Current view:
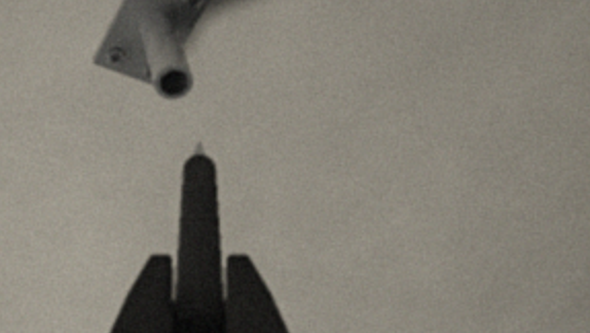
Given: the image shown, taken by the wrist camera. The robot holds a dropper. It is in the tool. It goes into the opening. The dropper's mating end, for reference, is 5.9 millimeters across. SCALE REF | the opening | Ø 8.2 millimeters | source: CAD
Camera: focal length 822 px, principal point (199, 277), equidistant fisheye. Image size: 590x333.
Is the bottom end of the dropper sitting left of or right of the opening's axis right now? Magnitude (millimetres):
2 mm right
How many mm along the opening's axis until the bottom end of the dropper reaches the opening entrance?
28 mm
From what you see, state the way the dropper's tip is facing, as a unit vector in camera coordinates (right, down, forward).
[0.00, -0.42, 0.91]
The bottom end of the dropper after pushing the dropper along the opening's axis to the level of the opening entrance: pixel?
(182, 86)
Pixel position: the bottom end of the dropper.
(199, 143)
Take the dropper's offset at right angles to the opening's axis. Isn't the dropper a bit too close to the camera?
No
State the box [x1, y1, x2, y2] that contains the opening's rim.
[159, 69, 188, 95]
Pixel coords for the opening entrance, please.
(173, 82)
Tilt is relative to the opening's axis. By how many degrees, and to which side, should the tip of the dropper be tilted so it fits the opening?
5° to the left
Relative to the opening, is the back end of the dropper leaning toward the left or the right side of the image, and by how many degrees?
Toward the left side, 5 degrees
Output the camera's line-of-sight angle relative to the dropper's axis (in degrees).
16
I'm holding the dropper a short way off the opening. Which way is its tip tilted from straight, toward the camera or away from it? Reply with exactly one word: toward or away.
away
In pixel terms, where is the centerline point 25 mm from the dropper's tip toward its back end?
(199, 174)
